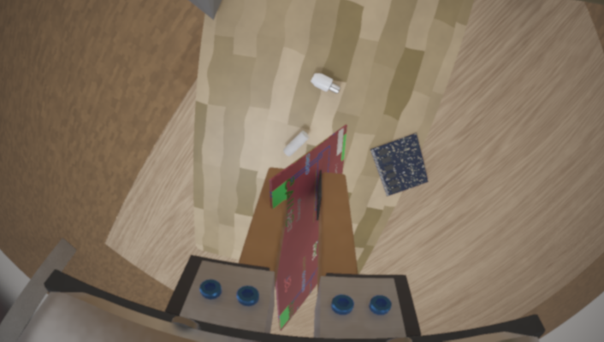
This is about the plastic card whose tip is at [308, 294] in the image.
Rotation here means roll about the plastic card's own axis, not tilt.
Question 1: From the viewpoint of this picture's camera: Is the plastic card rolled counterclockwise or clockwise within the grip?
Clockwise
